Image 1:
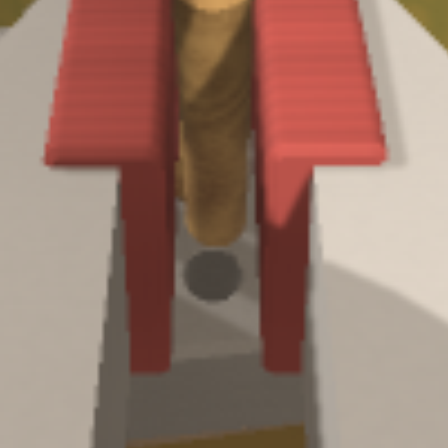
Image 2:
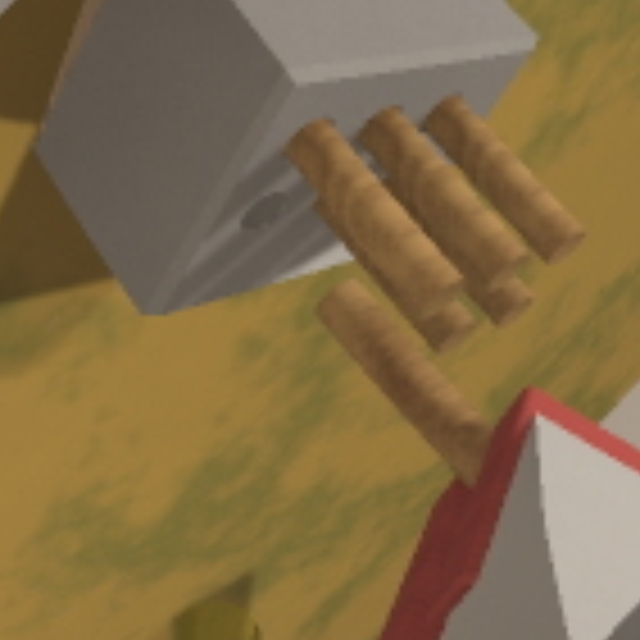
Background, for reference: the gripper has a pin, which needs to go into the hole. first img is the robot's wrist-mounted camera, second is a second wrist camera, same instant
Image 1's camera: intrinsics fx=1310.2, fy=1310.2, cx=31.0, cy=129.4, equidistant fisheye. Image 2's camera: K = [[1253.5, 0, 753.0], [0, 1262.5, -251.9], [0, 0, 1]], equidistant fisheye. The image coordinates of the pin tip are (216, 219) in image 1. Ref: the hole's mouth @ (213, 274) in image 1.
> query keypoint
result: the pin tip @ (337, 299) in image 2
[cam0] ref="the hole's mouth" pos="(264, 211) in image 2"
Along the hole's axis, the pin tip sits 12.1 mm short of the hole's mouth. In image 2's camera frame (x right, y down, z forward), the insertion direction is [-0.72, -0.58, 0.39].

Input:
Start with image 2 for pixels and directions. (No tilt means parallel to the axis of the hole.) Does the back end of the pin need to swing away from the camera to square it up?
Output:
Yes

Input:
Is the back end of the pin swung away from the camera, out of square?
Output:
No
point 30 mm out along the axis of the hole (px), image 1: (239, 111)
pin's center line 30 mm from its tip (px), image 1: (214, 48)
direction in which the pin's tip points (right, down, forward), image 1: [0.13, 0.46, 0.88]
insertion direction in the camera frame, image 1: [0.05, 0.53, 0.85]
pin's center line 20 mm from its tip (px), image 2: (473, 449)
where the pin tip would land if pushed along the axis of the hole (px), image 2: (265, 208)
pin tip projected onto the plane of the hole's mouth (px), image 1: (207, 276)

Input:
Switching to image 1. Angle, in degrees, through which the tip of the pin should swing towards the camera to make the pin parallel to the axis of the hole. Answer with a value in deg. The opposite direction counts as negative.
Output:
5
